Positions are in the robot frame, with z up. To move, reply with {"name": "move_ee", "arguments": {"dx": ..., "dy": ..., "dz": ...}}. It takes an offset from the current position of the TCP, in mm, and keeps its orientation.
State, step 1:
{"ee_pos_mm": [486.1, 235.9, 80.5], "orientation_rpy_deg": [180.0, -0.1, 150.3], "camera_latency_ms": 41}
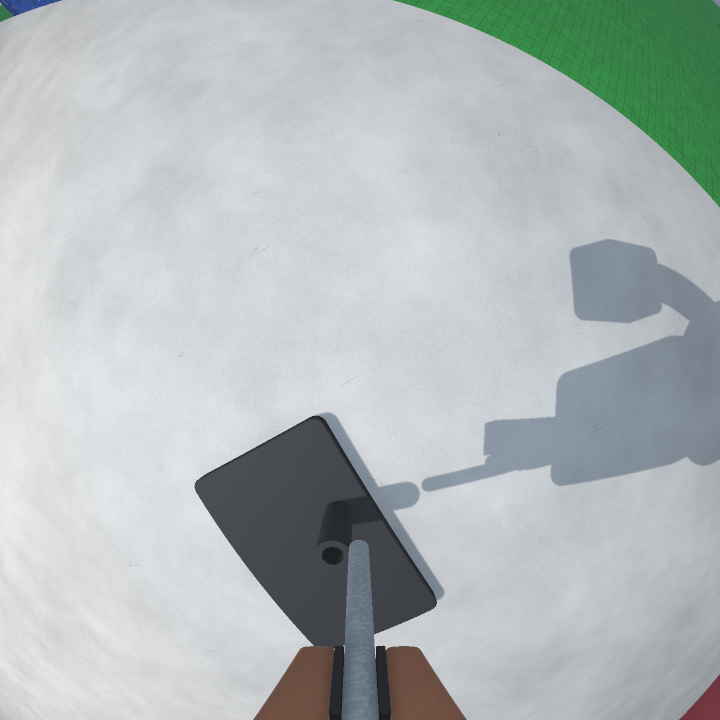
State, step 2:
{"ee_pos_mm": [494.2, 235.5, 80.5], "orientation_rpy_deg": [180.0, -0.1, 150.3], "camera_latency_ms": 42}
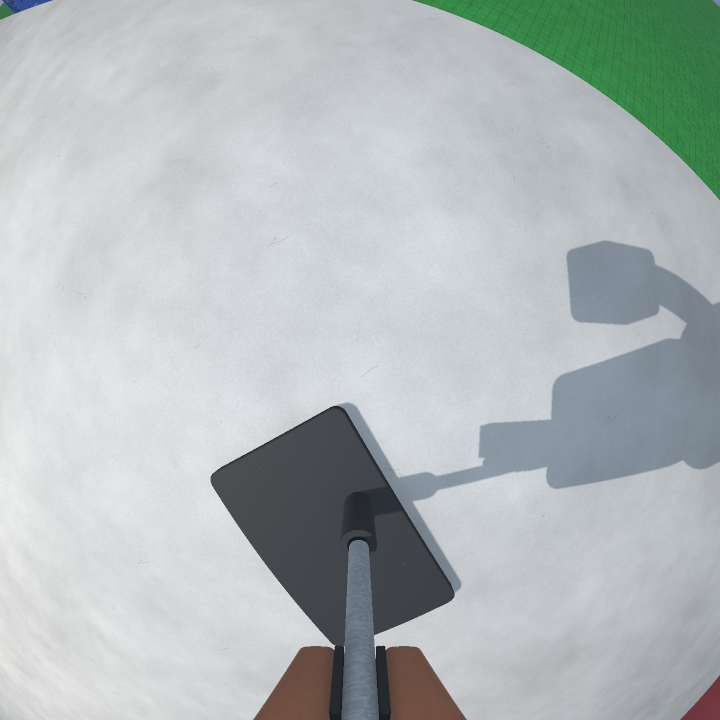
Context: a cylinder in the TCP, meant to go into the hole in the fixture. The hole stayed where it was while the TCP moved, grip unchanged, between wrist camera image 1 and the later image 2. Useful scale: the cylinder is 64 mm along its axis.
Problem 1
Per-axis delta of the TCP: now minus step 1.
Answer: [8.1, -0.4, 0.0]

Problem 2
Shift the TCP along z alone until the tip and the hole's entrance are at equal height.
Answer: {"name": "move_ee", "arguments": {"dx": 0.0, "dy": 0.0, "dz": -1.4}}
